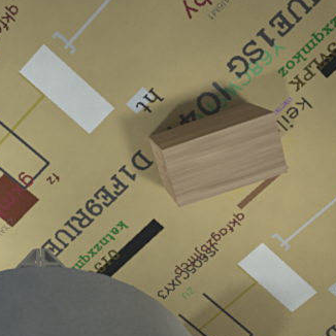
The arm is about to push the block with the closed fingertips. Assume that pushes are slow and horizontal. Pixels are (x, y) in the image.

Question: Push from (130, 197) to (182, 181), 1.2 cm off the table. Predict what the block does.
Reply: It slides, and turns counterclockwise by about 10° (seen from above).
